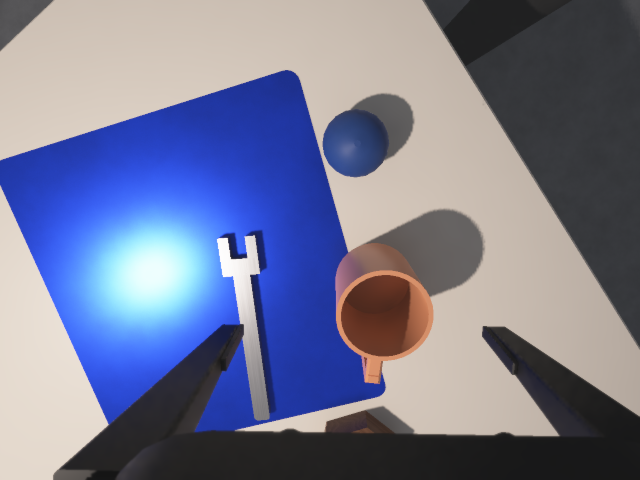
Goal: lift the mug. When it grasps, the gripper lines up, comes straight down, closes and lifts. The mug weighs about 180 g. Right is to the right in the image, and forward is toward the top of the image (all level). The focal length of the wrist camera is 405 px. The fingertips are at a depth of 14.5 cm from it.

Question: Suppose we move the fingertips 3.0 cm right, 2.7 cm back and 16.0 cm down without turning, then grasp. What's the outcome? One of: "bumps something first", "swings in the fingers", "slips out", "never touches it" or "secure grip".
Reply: slips out

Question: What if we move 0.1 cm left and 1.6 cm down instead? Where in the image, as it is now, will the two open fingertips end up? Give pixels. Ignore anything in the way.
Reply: (251, 311) and (466, 313)

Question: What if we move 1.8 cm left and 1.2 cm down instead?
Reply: (205, 313) and (423, 315)

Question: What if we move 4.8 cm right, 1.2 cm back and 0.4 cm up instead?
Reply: (377, 366) and (622, 369)

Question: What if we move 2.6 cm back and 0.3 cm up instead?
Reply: (245, 397) and (478, 401)
